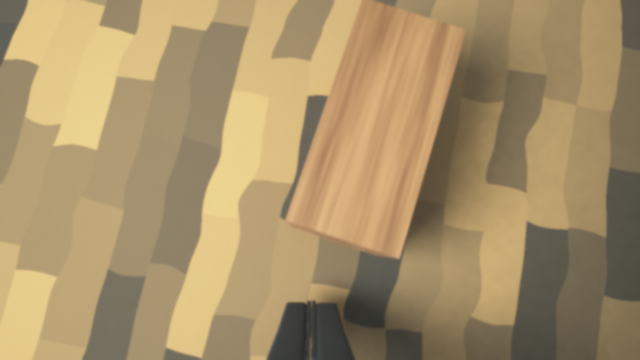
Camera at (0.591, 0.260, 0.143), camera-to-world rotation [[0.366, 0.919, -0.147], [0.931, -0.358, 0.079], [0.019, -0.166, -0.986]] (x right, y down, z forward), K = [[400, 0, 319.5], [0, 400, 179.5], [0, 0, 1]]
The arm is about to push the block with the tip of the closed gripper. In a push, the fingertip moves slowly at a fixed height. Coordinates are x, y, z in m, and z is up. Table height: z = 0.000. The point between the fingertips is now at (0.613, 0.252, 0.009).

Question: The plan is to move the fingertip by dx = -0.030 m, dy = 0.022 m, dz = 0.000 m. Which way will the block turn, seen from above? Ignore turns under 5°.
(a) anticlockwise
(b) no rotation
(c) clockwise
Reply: b

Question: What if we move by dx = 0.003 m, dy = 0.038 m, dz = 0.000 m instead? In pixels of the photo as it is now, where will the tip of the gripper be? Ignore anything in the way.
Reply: (422, 283)
